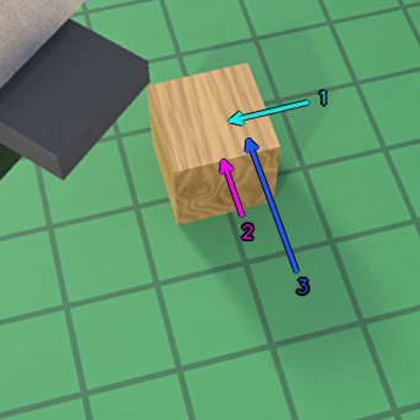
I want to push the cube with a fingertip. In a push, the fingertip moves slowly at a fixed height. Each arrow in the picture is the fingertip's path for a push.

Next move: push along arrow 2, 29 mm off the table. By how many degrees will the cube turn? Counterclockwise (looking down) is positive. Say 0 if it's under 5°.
0
